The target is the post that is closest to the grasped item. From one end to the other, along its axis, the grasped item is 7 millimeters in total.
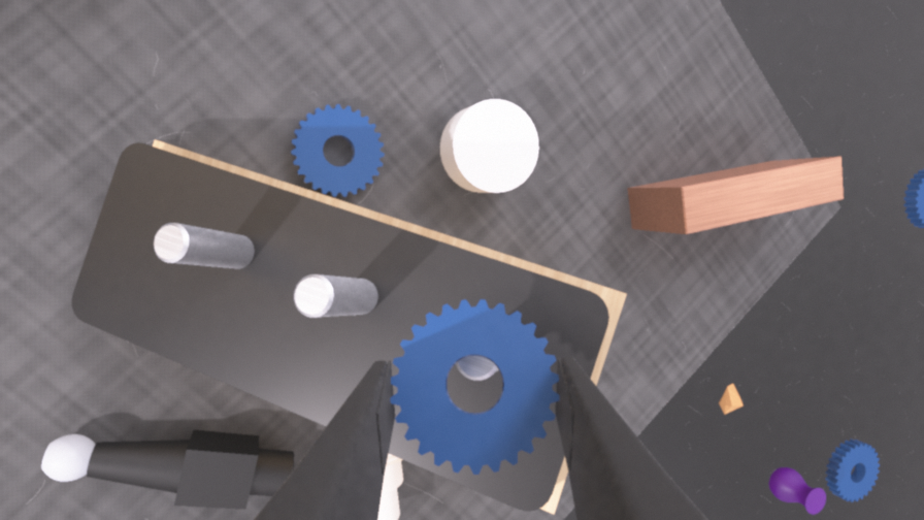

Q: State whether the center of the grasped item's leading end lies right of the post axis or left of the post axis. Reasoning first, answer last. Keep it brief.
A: Leading end at (474, 384), post at (476, 357)
Gap along the axis ≈ 4.8 mm
Pushed straight on, it lands at (478, 381)
Its miss has a component of 2.5 px right
Scale that way ≈ 3.96 px/mm
Offset = 2.5 / 3.96 = 0.6 mm
Answer: Right

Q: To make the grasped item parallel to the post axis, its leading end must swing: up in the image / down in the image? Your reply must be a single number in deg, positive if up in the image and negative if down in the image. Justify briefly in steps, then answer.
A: Leading end at (474, 384)
10 mm back along its center line: (474, 384)
If it were straight, that would be at (465, 390)
The difference has a component of 6.3 px up in the image
At about 4.58 px/mm, that's 6.3 / 4.58 = 1.4 mm
Its back end leans asin(1.4 / 10) = 8° that way, so its leading end points down in the image
Answer: +8

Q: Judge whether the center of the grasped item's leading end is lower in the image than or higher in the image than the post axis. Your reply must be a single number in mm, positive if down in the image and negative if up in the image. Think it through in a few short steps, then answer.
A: Leading end at (474, 384), post at (476, 357)
Gap along the axis ≈ 4.8 mm
Pushed straight on, it lands at (478, 381)
Its miss has a component of 23.9 px down in the image
Scale that way ≈ 4.09 px/mm
Offset = 23.9 / 4.09 = 5.8 mm
Answer: +5.8

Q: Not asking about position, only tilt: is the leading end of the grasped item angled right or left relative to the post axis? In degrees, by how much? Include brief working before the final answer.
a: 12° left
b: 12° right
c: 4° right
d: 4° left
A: Leading end at (474, 384)
10 mm back along its center line: (474, 384)
If it were straight, that would be at (465, 390)
The difference has a component of 8.9 px right
At about 4.41 px/mm, that's 8.9 / 4.41 = 2.0 mm
Its back end leans asin(2.0 / 10) = 12° that way, so its leading end points left
Answer: a
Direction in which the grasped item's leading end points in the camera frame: [0.01, 0.22, 0.98]
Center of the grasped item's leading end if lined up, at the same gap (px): (472, 359)
